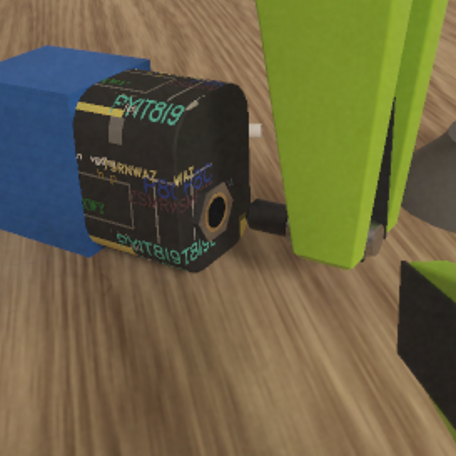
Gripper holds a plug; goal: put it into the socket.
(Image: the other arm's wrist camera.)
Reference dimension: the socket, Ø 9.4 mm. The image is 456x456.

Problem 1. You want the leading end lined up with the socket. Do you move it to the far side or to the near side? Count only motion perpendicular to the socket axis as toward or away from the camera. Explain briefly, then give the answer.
Leading end at (250, 213), socket at (216, 212)
Gap along the axis ≈ 10.1 mm
Pushed straight in, it lands at (221, 205)
Its miss has a component of 3.1 px to the far side
Scale that way ≈ 1.74 px/mm
Offset = 3.1 / 1.74 = 1.8 mm
So: Near side

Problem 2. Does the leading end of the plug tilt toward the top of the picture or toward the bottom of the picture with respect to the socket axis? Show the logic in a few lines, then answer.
Leading end at (250, 213)
30 mm back along its center line: (351, 234)
If it were straight, that would be at (348, 237)
The difference has a component of 3.1 px toward the top of the picture
At about 3.78 px/mm, that's 3.1 / 3.78 = 0.8 mm
Its back end leans asin(0.8 / 30) = 2° that way, so its leading end points toward the bottom of the picture
So: Down

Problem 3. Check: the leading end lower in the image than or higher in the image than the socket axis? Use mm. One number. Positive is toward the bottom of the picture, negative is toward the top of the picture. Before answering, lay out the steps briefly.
Leading end at (250, 213), socket at (216, 212)
Gap along the axis ≈ 10.1 mm
Pushed straight in, it lands at (221, 205)
Its miss has a component of 7.3 px toward the top of the picture
Scale that way ≈ 3.45 px/mm
Offset = 7.3 / 3.45 = 2.1 mm
So: -2.1
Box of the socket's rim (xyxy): [207, 196, 225, 228]
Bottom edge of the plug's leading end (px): (248, 223)
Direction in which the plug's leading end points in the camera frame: [-0.85, -0.21, 0.49]
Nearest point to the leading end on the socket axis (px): (246, 219)
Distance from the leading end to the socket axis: 2.8 mm
